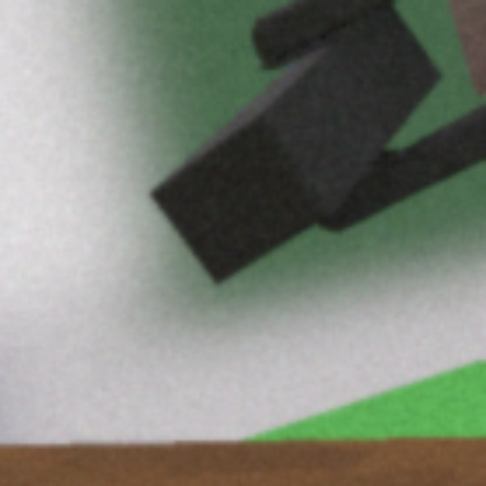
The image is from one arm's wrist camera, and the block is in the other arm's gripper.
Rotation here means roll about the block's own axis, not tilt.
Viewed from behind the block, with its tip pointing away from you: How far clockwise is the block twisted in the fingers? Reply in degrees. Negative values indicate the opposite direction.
17
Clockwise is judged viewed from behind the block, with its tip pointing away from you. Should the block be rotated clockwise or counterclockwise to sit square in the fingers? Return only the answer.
Counterclockwise
